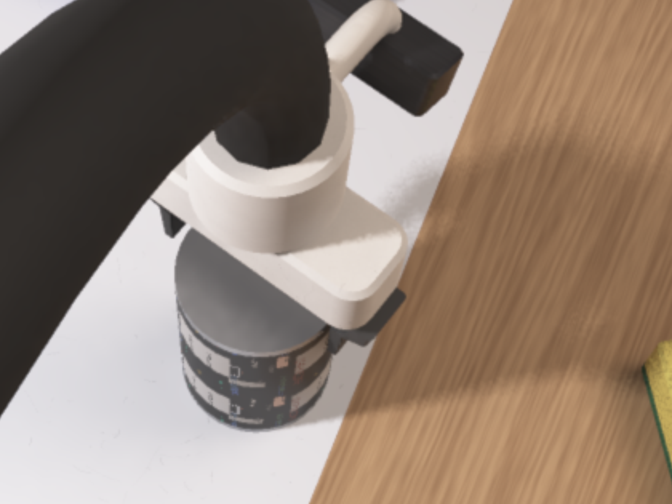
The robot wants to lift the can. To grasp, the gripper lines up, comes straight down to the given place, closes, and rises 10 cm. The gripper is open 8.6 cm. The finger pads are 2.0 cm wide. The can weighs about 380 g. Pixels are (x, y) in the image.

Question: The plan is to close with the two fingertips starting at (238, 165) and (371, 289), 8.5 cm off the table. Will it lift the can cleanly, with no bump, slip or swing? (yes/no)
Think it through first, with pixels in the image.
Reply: Way in: clear.
The fingers overlap it by 2.5 cm from their tips.
They meet a corner or a slope.
That's too steep for friction to hold.
Answer: no
